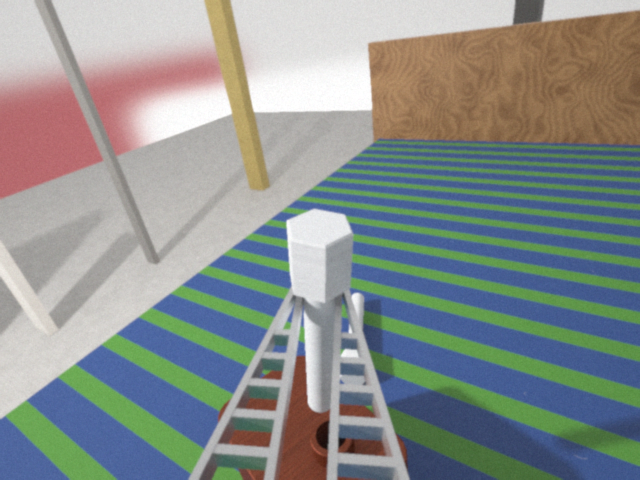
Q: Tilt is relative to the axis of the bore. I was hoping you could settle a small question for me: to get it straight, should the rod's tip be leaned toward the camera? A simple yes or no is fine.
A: Yes
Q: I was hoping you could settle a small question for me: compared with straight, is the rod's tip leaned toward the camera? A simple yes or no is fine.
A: No
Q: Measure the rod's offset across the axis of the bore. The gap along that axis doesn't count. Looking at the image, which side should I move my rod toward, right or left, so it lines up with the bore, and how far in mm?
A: Right, 1 mm
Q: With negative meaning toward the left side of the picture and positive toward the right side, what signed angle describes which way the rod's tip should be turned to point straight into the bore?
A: +6°
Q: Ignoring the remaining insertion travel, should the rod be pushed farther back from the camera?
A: No.
